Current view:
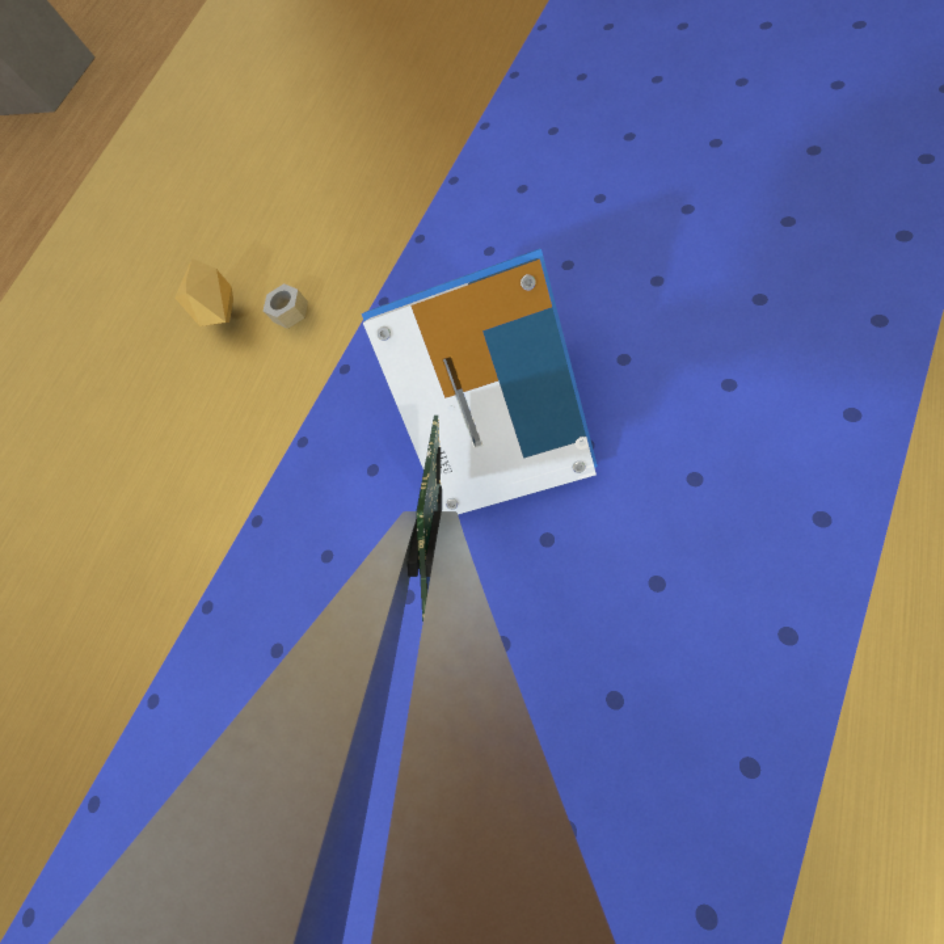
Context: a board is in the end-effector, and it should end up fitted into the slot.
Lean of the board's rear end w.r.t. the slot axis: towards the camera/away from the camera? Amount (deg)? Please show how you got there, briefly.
If it were straight, the board would be seen about 24° from end-on
It's seen about 25° from end-on
Its rear end leans 25 - 24 = 1° away from the camera, so its tip points towards the camera
Final answer: 1° away
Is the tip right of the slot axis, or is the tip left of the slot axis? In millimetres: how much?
5.4 mm left
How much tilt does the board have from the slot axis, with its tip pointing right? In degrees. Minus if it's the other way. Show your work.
Tip at [437, 460]
50 mm back along its center line: [427, 540]
If it were straight, that would be at [421, 536]
The difference has a component of 6.3 px right
At about 3.88 px/mm, that's 6.3 / 3.88 = 1.6 mm
Its rear end leans asin(1.6 / 50) = 2° that way, so its tip points left
Final answer: -2
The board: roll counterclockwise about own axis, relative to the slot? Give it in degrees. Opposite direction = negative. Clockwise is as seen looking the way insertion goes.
-19
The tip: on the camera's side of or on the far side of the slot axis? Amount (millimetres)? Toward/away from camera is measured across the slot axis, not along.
17.0 mm to the far side
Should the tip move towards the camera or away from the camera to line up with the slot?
Towards
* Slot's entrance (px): [463, 404]
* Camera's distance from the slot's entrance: 18.4 cm
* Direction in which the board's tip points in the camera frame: [-0.01, -0.44, 0.90]
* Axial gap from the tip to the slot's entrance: 14.6 mm
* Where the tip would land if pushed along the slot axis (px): [441, 444]
